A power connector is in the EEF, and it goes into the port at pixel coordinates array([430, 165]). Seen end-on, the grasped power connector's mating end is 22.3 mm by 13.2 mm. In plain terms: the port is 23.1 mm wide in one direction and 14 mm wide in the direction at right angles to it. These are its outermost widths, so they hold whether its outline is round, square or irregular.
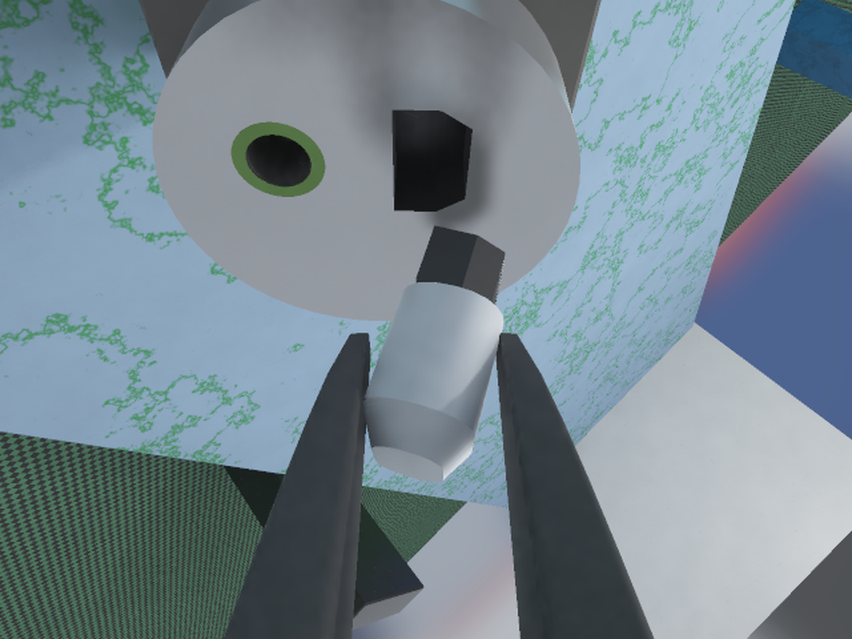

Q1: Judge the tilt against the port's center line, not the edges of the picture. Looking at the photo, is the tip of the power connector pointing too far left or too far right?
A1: It's pointing too far right.
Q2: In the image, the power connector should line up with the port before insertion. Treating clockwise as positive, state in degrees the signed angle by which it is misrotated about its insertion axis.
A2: -2°
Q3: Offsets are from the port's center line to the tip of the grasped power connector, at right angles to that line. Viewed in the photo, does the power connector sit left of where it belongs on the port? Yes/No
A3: No
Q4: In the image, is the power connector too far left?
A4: No
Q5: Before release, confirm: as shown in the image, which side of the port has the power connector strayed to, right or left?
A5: Right
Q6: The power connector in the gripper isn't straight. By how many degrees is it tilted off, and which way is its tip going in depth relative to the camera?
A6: 8°, tip toward the camera
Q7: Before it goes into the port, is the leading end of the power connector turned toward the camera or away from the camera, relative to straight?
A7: toward
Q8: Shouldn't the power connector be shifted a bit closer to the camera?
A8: Yes
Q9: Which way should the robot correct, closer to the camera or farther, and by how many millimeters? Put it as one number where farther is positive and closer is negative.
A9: -15.3 mm
